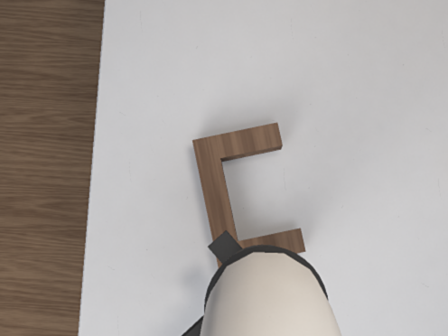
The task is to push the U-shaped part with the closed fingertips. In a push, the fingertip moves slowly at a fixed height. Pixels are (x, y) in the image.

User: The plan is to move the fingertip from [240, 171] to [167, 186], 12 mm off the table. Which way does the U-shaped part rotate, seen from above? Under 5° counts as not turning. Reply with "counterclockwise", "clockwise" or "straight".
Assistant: counterclockwise
